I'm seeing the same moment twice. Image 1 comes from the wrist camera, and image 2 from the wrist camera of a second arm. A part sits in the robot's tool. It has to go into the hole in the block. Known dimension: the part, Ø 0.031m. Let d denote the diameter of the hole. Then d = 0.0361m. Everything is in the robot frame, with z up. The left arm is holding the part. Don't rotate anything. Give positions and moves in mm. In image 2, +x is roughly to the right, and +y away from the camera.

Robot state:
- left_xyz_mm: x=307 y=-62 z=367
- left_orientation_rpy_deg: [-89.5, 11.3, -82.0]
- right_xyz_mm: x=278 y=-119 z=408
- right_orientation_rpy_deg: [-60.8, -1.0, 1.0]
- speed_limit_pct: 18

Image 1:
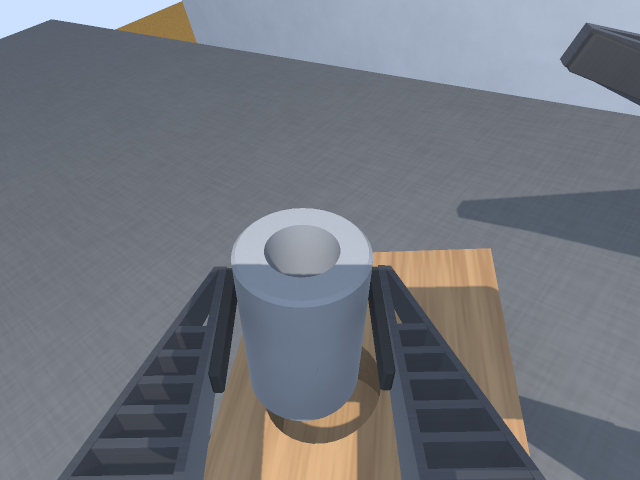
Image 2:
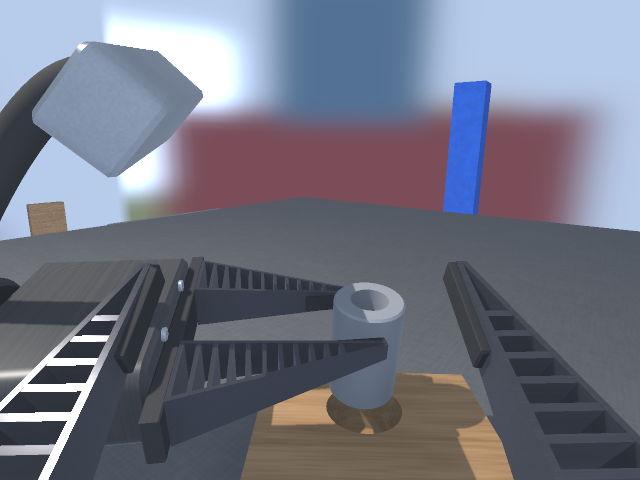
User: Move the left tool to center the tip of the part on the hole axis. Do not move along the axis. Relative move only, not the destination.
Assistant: x=1 y=-3 z=0
